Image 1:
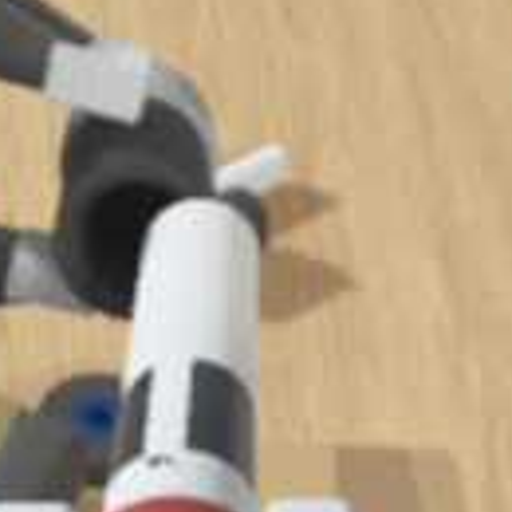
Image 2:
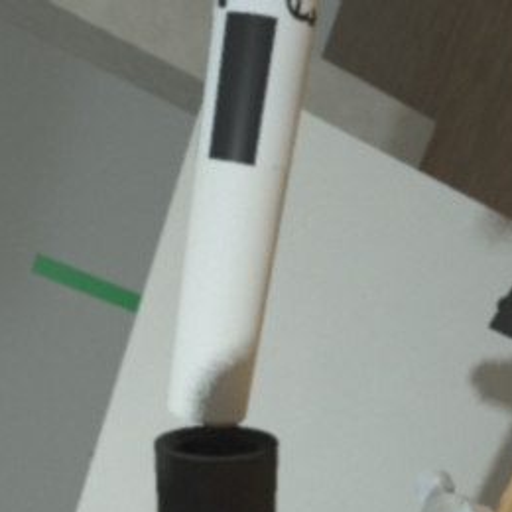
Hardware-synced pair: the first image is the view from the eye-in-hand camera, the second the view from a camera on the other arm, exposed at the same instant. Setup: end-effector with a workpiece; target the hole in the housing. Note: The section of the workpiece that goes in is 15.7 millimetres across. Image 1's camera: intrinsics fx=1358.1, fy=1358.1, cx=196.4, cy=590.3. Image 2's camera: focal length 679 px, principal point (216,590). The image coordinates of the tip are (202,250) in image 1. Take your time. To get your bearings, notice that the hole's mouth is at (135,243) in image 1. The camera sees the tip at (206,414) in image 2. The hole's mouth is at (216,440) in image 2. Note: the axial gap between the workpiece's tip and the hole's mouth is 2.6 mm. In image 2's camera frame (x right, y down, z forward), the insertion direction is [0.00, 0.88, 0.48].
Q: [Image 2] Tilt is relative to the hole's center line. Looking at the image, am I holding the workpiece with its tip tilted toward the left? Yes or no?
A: Yes
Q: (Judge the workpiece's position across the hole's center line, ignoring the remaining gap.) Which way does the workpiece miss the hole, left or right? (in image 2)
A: left
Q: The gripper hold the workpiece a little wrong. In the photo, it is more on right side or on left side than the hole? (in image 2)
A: Left side
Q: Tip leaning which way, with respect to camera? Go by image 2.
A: Away from the camera.
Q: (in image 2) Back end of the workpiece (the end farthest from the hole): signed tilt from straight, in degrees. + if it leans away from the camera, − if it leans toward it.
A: -2°
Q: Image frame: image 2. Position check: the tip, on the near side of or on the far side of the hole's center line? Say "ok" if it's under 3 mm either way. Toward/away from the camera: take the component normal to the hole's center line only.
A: Far side
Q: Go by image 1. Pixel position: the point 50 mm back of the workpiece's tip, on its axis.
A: (185,456)
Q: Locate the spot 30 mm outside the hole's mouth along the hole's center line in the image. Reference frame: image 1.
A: (131,320)
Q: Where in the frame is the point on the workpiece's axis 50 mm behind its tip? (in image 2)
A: (251,108)
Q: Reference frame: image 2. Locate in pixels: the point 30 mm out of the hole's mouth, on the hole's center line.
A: (215,262)
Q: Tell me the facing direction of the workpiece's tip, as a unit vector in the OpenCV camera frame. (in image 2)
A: [-0.15, 0.86, 0.49]
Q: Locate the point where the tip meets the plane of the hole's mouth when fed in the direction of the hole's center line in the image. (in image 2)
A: (206,427)
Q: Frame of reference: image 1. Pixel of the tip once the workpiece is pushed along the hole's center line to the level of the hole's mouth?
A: (201,245)
